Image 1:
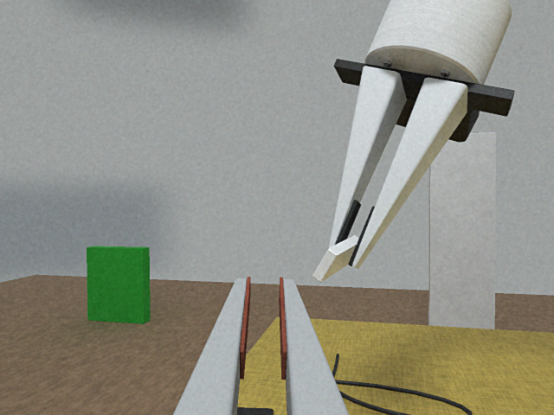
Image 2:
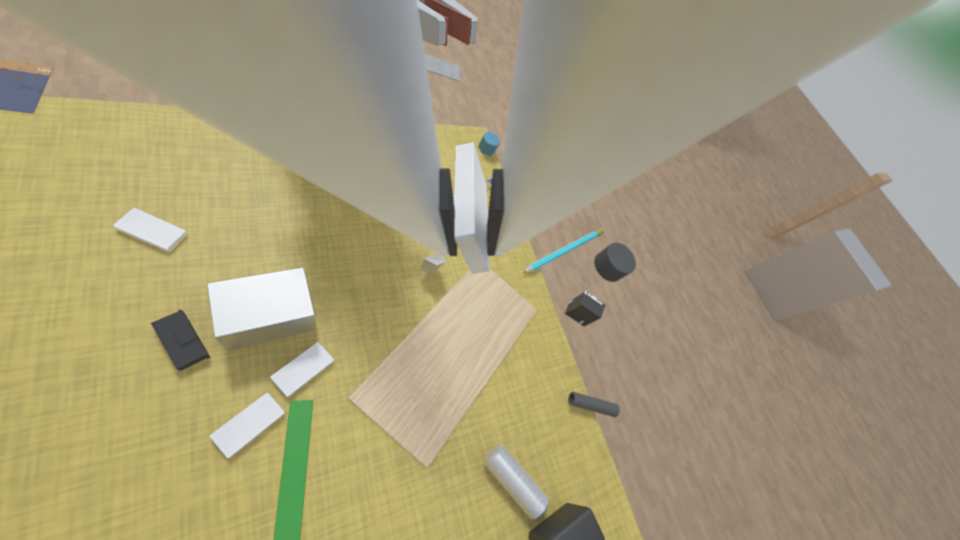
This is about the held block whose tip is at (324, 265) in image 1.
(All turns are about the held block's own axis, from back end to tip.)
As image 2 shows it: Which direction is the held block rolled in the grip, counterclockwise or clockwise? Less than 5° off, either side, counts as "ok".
counterclockwise
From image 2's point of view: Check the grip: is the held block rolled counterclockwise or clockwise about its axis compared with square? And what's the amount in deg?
counterclockwise, 14°
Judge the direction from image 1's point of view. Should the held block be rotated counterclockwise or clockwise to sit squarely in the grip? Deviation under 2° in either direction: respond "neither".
counterclockwise
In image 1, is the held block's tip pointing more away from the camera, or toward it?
toward
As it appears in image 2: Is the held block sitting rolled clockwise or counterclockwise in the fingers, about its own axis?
counterclockwise
